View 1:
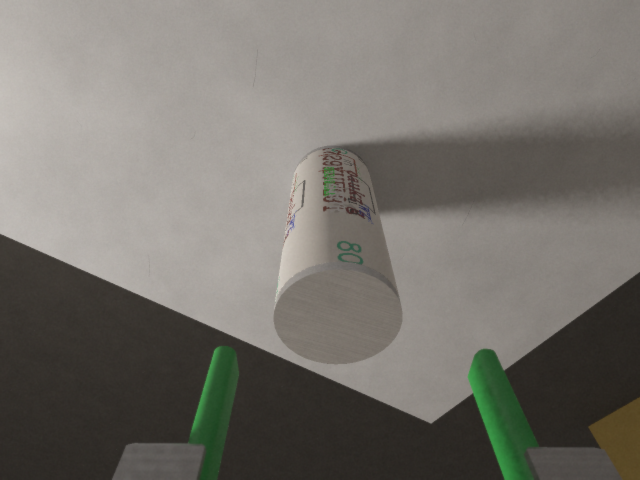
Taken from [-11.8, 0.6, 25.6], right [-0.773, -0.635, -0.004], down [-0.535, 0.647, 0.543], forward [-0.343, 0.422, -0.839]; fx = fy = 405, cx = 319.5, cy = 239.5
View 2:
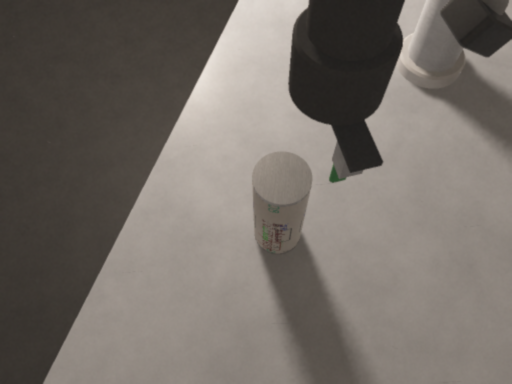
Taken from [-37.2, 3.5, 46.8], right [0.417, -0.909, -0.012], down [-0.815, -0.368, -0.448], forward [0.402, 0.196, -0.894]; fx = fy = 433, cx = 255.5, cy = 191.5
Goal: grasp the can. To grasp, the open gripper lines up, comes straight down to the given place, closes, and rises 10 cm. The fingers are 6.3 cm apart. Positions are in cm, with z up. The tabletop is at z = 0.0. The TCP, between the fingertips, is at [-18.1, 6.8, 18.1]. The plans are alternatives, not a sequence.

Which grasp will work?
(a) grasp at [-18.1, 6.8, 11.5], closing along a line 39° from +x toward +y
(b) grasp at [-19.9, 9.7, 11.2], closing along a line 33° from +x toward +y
(b)
